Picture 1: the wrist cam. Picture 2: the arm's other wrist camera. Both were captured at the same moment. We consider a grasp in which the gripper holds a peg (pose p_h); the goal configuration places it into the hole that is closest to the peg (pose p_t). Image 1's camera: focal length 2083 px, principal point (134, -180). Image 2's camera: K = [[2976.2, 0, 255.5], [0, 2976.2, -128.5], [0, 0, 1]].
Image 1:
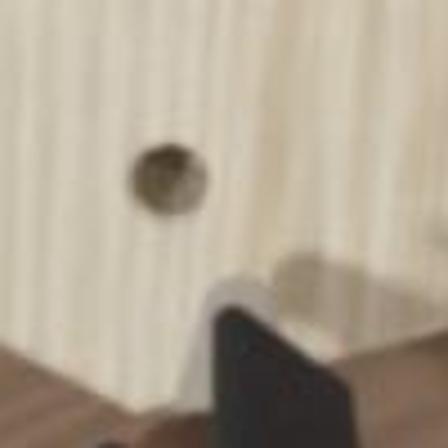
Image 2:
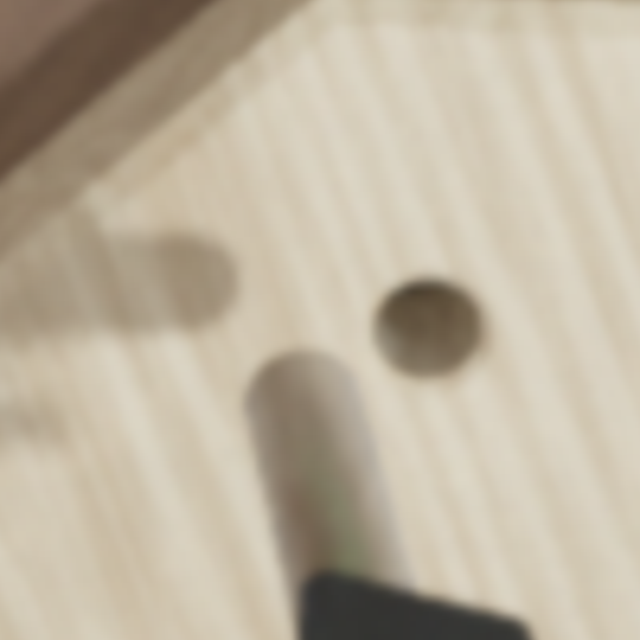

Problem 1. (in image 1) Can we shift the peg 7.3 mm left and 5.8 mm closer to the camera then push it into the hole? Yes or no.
No. Tilt the peg's rear end 4° right and 6° farther from the camera, pivoting on its tip. Then make that move, and guide it straight in.

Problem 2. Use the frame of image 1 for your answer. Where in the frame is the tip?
(241, 314)

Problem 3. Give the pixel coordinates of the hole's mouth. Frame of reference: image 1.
(170, 183)

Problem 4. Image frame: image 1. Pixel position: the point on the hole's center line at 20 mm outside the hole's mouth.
(159, 266)

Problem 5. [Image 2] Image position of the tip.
(301, 399)

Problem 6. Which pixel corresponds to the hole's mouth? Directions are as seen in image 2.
(427, 334)

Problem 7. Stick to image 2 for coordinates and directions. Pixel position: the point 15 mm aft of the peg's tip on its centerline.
(337, 542)

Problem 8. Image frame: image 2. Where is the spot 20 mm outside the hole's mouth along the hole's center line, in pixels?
(455, 484)

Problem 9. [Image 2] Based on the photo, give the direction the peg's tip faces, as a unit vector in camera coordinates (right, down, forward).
[-0.12, -0.37, 0.92]

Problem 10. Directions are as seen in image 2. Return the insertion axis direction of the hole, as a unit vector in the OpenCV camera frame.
[-0.03, -0.29, 0.96]

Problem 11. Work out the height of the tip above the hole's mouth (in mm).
14.9 mm

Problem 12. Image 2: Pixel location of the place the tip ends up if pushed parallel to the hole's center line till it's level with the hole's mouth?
(292, 293)

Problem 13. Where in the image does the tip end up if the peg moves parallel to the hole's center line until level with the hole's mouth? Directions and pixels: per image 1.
(243, 248)

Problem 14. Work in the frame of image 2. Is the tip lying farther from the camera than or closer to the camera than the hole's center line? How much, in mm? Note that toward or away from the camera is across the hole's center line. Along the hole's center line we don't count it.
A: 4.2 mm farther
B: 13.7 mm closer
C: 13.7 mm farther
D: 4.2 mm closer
D
